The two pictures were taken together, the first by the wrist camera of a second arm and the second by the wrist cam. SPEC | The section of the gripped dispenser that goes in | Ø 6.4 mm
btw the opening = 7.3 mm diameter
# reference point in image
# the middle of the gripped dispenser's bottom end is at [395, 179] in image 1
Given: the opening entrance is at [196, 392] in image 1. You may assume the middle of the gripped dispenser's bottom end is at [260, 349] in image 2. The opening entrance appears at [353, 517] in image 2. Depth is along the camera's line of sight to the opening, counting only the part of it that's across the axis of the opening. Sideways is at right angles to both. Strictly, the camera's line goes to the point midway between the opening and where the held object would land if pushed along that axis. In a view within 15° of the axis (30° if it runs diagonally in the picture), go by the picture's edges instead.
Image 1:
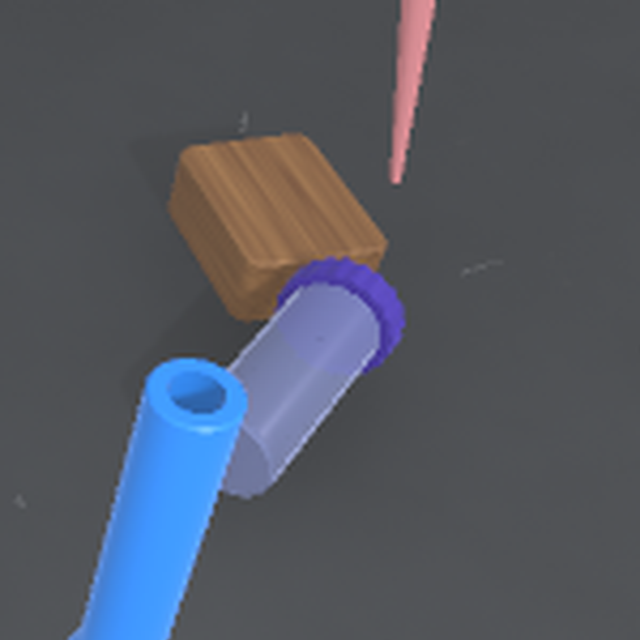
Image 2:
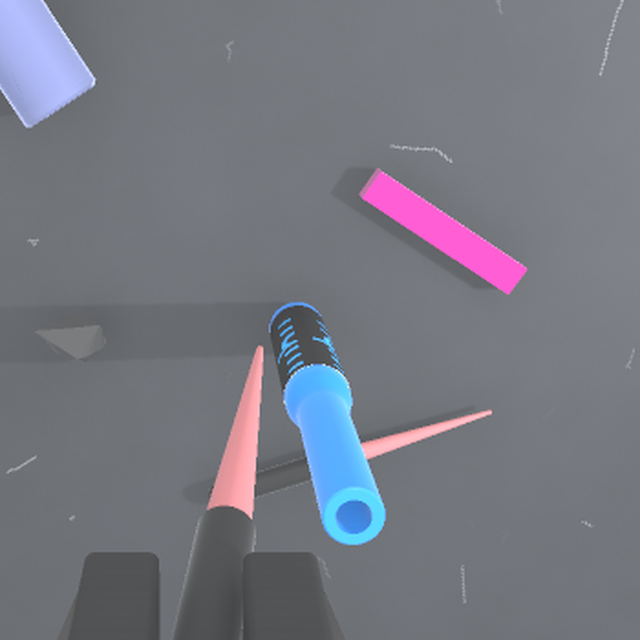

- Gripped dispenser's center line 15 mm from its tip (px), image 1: [408, 80]
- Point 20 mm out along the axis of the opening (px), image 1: [233, 270]
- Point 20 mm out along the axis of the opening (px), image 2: [369, 569]
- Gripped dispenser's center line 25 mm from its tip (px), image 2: [247, 419]
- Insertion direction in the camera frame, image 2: [0.00, -0.24, 0.97]
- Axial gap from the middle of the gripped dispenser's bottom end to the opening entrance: 10 mm
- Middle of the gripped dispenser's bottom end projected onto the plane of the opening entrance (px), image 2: [257, 333]
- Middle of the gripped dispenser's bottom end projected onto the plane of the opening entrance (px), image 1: [373, 236]
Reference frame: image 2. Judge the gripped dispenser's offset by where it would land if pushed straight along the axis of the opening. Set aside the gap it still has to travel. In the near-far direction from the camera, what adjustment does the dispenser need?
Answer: Move it farther from the camera.
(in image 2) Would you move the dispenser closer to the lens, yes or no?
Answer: No
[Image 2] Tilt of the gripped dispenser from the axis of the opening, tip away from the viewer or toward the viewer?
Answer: Toward
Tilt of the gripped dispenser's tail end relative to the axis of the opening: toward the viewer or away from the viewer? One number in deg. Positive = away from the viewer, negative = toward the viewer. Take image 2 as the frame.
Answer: +6
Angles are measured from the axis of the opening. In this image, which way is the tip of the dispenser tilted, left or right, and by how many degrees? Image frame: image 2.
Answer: Right, 9 degrees
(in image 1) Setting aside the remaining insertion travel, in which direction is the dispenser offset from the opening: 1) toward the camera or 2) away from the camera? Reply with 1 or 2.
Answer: 2
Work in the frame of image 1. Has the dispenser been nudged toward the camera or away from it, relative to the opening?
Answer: Away from it
